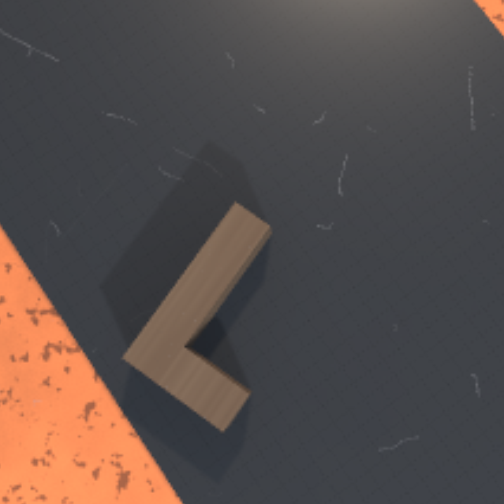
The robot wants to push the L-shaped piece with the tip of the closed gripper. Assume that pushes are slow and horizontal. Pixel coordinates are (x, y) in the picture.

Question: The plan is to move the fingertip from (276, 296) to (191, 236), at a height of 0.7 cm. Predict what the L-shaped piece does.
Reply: It slides, and turns counterclockwise by about 40° (seen from above).

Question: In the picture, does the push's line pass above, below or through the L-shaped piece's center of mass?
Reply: Above it

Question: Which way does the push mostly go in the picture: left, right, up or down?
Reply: left
